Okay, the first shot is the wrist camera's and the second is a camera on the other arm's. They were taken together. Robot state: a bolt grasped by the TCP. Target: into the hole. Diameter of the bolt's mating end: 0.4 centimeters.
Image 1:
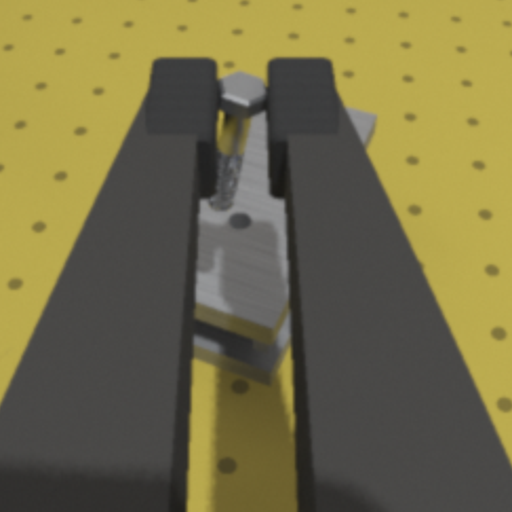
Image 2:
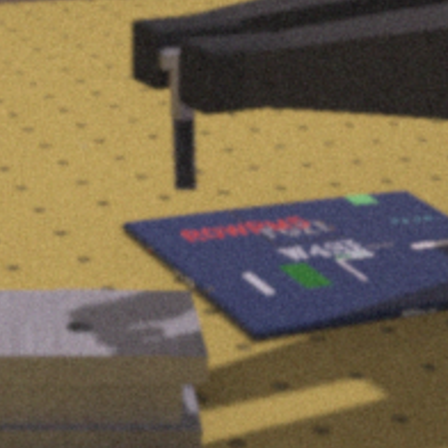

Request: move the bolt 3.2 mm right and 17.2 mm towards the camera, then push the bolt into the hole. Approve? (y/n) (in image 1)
No. That move goes the wrong way. Swing the bolt's tail end 9 degrees left, pivoting on its tip. Shift the bolt 3.2 mm right and 17.2 mm away from the camera. Then guide it straight in.
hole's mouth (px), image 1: (239,220)
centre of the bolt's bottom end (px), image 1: (220,202)
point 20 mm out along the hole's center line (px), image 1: (239,139)
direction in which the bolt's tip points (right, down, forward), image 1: [-0.16, 0.79, 0.59]
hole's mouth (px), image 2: (79,326)
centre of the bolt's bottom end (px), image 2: (185,188)
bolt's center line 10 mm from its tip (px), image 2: (183,127)
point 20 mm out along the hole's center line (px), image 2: (80,212)
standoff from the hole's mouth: 22.6 mm
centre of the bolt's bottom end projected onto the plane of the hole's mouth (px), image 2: (179,315)
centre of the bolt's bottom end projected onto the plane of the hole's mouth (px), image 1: (223,295)
